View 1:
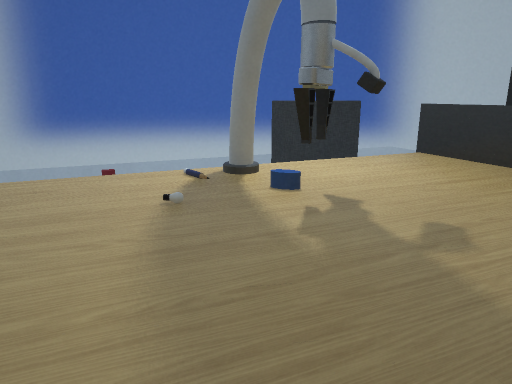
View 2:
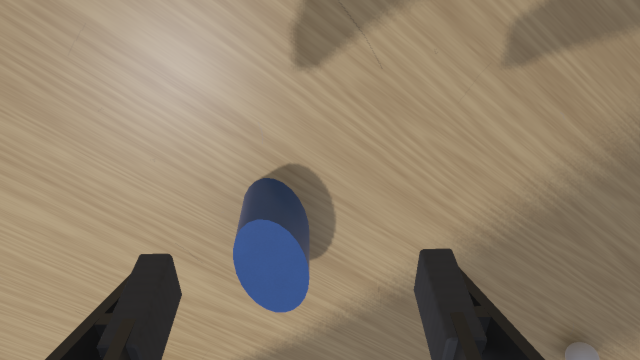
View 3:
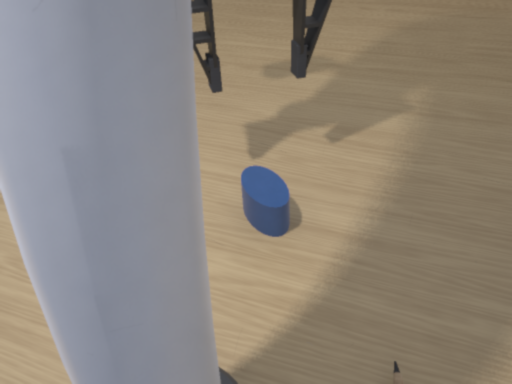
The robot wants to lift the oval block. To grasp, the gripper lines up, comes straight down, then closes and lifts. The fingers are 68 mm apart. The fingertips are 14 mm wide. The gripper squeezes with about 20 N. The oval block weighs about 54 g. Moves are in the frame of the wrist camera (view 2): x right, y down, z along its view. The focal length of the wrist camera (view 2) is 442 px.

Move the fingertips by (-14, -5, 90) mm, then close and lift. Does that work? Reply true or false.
true

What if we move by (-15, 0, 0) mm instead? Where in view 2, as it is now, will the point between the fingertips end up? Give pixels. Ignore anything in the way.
(246, 272)

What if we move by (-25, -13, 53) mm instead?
(241, 212)

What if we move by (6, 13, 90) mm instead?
(319, 259)

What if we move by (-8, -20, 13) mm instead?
(274, 200)
